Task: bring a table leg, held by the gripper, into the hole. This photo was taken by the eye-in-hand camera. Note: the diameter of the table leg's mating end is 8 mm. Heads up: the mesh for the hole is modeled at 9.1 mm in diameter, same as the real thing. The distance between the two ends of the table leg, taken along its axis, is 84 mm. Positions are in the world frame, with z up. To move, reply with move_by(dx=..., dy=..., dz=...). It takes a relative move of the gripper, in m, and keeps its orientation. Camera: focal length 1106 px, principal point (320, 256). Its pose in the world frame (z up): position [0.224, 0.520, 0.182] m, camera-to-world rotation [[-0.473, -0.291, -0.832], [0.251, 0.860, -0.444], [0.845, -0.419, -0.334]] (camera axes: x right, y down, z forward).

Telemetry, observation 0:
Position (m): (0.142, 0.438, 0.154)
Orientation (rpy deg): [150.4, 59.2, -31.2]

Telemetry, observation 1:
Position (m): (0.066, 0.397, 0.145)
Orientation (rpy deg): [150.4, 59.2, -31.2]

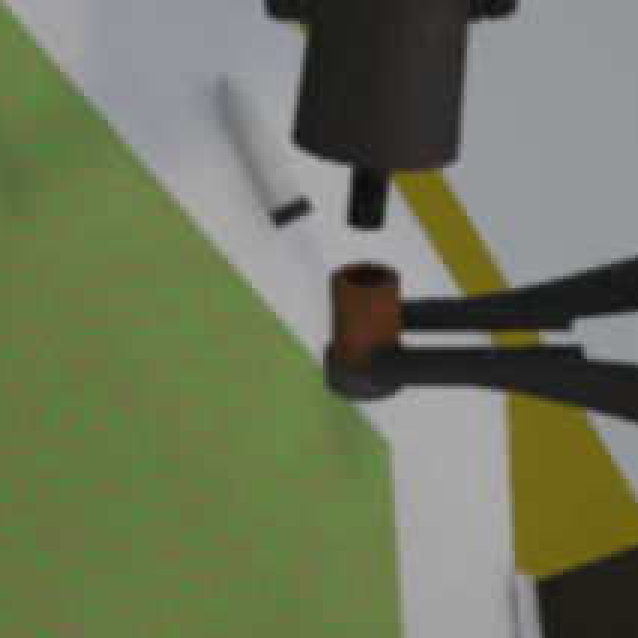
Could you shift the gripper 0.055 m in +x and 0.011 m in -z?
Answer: move_by(dx=0.055, dy=0.000, dz=-0.011)
